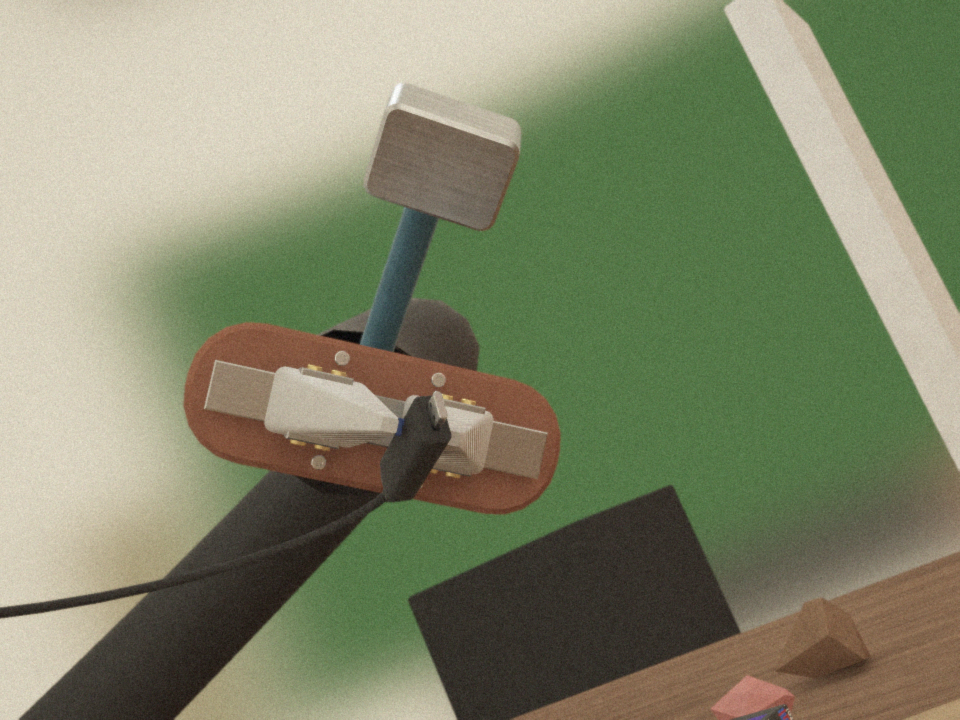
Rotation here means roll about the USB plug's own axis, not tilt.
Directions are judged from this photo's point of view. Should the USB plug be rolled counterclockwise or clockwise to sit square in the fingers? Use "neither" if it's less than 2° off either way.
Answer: clockwise
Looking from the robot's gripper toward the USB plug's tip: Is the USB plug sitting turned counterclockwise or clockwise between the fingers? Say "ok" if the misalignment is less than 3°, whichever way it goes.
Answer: clockwise
